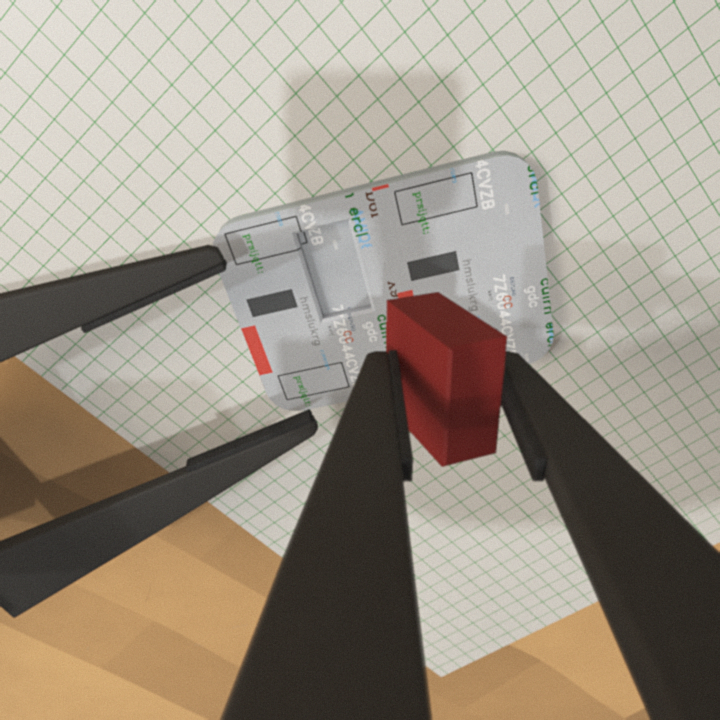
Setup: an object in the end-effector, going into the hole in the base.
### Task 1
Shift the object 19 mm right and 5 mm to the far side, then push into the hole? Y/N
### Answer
No. That move goes the wrong way. Swing the object's back end 22 degrees left and 5 degrees to the far side, pivoting on its leading end. Twist it 14 degrees counterclockwise, as seen from its back end. Move the object 19 mm left and 5 mm to the far side. Then slide it straight in.
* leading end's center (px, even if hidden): [410, 348]
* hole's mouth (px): [335, 273]
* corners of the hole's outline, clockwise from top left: [295, 234], [348, 221], [371, 309], [322, 320]
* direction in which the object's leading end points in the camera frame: [-0.37, -0.40, 0.84]
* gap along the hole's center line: 56 mm
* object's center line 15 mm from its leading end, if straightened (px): [414, 384]
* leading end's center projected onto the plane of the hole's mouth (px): [398, 256]
